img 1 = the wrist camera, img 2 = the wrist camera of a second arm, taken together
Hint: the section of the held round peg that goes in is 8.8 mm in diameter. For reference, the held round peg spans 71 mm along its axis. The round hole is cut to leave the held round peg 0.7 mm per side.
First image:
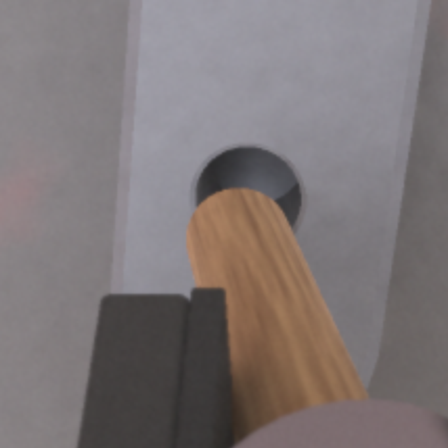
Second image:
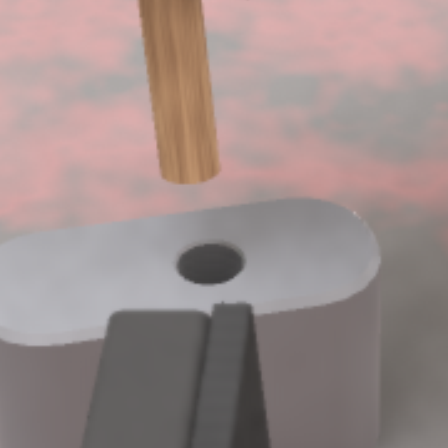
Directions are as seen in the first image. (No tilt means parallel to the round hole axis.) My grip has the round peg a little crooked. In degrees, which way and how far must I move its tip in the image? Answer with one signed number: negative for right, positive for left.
-9.6°
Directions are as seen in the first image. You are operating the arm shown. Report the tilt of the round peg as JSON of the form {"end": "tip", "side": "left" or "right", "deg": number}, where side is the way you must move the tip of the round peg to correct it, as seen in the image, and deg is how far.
{"end": "tip", "side": "right", "deg": 9.6}
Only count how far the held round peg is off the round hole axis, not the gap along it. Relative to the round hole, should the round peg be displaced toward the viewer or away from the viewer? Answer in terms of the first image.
Away from the viewer
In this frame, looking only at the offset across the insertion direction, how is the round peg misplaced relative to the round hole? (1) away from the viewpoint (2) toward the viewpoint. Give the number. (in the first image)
2
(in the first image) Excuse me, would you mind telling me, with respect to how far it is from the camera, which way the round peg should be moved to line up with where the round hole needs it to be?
Farther from the camera
